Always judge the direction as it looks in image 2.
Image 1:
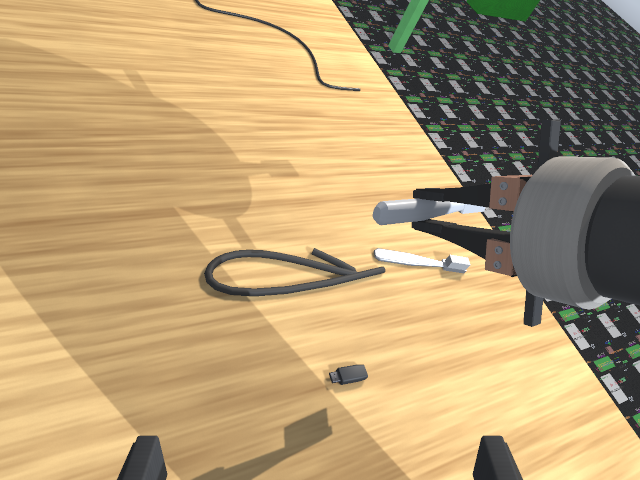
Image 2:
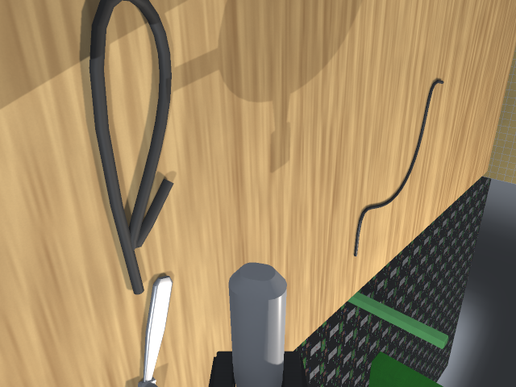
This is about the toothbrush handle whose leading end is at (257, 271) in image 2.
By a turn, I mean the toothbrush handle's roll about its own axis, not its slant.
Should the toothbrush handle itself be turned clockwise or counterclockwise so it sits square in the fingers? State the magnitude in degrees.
14° counterclockwise
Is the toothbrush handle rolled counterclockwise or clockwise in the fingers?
clockwise
